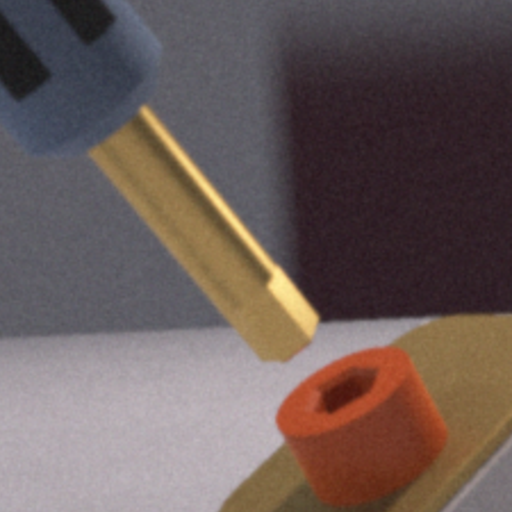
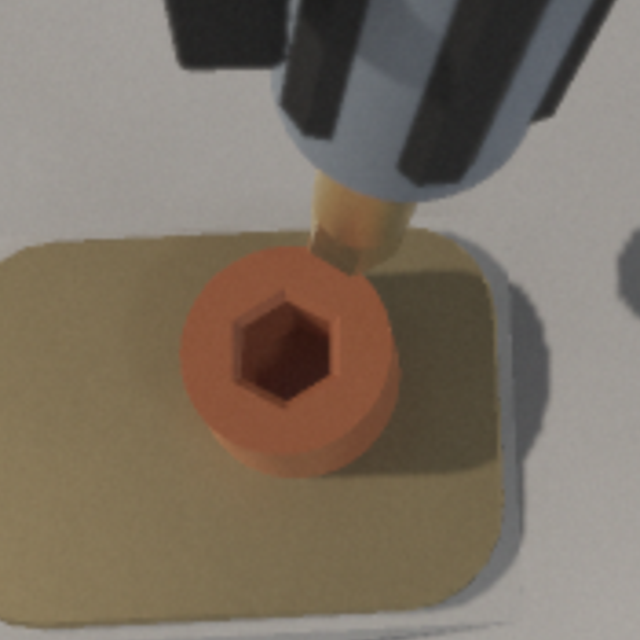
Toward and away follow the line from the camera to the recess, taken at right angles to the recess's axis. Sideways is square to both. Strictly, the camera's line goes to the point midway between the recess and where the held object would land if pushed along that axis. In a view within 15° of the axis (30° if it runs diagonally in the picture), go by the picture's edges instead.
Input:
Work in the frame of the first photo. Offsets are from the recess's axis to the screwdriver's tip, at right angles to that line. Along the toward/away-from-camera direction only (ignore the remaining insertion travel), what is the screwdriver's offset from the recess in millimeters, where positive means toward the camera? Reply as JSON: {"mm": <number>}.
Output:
{"mm": 10.1}
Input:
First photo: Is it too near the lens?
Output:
Yes
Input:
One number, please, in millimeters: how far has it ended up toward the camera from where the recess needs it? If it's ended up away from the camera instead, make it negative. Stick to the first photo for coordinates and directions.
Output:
+10.1 mm
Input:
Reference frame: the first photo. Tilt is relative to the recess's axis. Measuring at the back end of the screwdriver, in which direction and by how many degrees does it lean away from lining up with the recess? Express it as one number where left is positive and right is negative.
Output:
+9.2°
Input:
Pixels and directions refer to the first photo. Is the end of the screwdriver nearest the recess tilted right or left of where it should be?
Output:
right
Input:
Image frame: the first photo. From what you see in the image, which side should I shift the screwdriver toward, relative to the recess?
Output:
The right
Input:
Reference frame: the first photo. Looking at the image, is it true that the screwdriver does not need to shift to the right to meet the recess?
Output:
No
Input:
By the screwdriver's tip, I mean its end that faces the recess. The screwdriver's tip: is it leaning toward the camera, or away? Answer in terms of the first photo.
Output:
away
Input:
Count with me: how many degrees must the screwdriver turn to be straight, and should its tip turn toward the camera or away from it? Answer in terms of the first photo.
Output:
5.2 degrees, toward the camera.
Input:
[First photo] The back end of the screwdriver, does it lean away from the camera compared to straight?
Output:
No
